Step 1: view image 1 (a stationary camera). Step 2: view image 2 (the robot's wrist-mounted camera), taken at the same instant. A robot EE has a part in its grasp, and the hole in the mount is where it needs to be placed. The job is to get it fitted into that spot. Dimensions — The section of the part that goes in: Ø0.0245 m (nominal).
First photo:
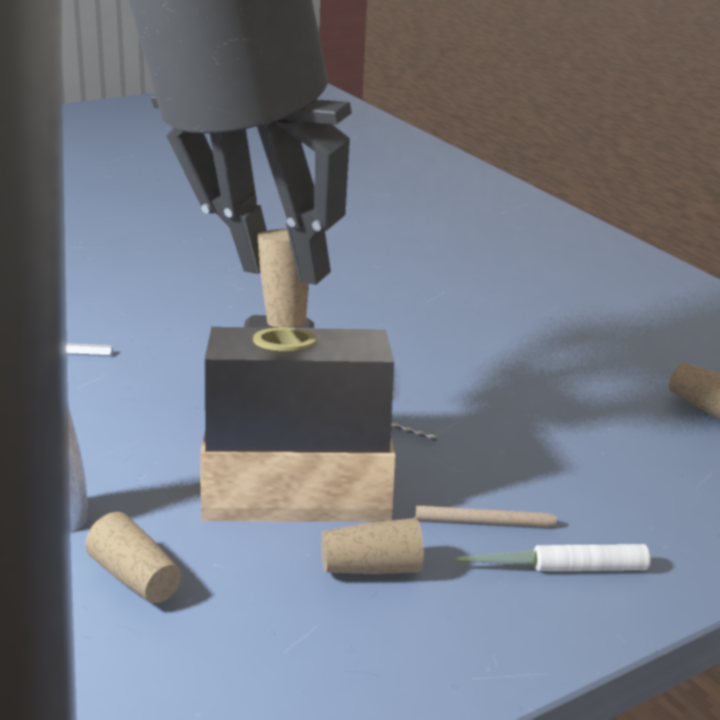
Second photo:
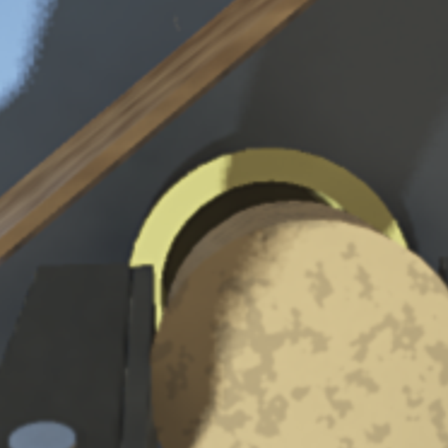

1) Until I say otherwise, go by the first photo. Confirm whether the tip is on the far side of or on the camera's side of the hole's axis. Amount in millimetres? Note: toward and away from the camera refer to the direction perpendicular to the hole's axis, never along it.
0 mm
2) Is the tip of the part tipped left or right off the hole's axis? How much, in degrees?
2 degrees right
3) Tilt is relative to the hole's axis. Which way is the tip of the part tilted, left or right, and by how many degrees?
Right, 2 degrees
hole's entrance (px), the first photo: (285, 337)
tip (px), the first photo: (286, 321)
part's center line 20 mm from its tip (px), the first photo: (285, 284)
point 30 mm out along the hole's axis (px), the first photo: (285, 280)
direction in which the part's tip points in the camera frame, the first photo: [0.01, 0.94, 0.34]
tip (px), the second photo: (280, 294)
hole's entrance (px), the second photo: (270, 291)
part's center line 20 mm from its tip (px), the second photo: (291, 326)
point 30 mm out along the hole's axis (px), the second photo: (294, 330)
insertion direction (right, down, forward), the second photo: [0.01, -0.09, 1.00]
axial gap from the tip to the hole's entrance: 8 mm
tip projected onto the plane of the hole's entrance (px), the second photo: (274, 285)
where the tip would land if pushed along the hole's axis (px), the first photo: (286, 336)
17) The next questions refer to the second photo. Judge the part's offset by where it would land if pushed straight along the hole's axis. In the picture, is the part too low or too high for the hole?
It's too high in the picture.
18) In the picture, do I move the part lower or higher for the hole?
Move it lower in the picture.
